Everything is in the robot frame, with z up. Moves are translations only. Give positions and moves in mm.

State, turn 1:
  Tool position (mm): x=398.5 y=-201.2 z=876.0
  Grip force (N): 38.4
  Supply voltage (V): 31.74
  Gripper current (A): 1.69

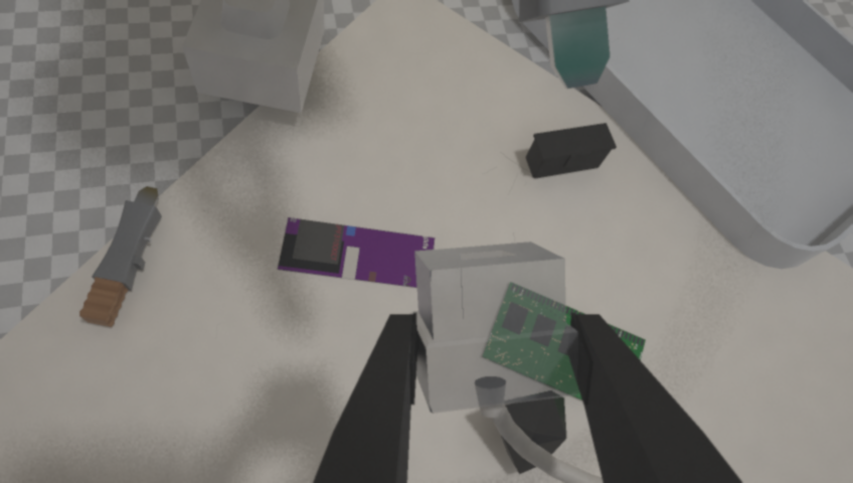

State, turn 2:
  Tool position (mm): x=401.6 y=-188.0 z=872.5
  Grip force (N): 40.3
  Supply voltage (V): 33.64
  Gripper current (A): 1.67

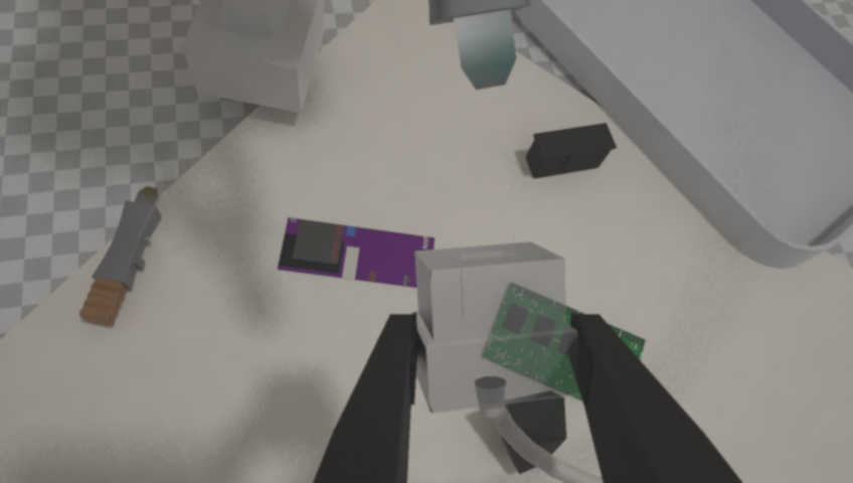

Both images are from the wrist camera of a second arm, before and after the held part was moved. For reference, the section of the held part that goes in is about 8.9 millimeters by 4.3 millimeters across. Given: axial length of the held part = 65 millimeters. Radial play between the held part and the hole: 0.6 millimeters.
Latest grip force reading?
40.3 N

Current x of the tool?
401.6

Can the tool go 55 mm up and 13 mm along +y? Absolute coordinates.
x=401.6 y=-175.0 z=927.5
